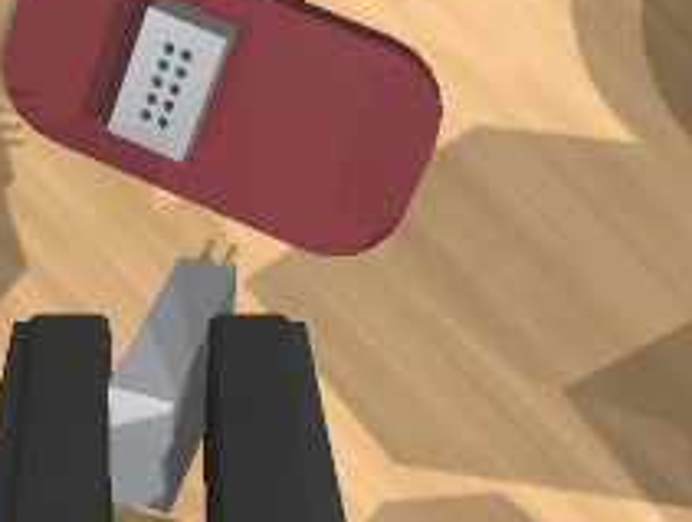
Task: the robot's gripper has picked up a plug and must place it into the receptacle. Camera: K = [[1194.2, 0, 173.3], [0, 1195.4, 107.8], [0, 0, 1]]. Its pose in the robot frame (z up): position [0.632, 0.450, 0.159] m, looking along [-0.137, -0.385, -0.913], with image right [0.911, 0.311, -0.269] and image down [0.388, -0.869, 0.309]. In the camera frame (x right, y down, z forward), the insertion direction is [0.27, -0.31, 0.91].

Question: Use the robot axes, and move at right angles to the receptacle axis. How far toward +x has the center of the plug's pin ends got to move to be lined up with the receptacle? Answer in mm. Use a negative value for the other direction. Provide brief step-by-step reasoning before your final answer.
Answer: Move to the right ≈ -15.8 mm, along [0.95, 0.32, 0.00]
Move toward the bottom of the picture ≈ -10.8 mm, along [0.32, -0.95, 0.00]
x: -15.8 × 0.95 + -10.8 × 0.32 = -18.5 mm
=> -18.5
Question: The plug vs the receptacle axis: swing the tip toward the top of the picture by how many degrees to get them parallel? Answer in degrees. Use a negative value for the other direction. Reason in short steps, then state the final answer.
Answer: Tip at [221, 282]
20 mm back along its center line: [160, 407]
If it were straight, that would be at [171, 378]
The difference has a component of 32.6 px toward the bottom of the picture
At about 9.34 px/mm, that's 32.6 / 9.34 = 3.5 mm
Its tail end leans asin(3.5 / 20) = 10° that way, so its tip points toward the top of the picture
=> -10
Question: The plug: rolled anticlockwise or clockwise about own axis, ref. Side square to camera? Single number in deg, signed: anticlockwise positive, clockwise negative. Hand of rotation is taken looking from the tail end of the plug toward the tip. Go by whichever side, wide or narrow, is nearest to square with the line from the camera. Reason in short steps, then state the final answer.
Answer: Across its tip, its midline runs from [206, 279] to [237, 286]
Square to the camera, that would run from [207, 275] to [236, 290]
So it's rolled about 18° anticlockwise
=> 18
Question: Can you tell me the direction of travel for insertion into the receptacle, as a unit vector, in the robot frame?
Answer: [0.00, 0.00, -1.00]
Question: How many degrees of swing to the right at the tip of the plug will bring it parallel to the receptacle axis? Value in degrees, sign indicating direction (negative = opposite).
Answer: -3
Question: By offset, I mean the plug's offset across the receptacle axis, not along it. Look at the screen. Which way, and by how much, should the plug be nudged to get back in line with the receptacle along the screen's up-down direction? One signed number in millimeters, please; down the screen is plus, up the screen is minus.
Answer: -10.8 mm
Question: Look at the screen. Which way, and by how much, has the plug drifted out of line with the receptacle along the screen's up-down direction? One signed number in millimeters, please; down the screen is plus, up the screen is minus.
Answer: +10.8 mm
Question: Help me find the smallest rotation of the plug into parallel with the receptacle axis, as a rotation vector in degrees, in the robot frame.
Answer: [-11, 0, 0]
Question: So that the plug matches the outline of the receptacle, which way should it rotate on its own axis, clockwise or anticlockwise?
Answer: clockwise
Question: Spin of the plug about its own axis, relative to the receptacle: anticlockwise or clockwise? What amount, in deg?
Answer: 14° anticlockwise
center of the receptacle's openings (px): [165, 86]
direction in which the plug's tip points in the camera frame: [0.32, -0.46, 0.83]
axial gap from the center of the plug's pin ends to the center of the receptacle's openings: 33.0 mm
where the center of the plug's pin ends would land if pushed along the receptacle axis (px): [279, 173]
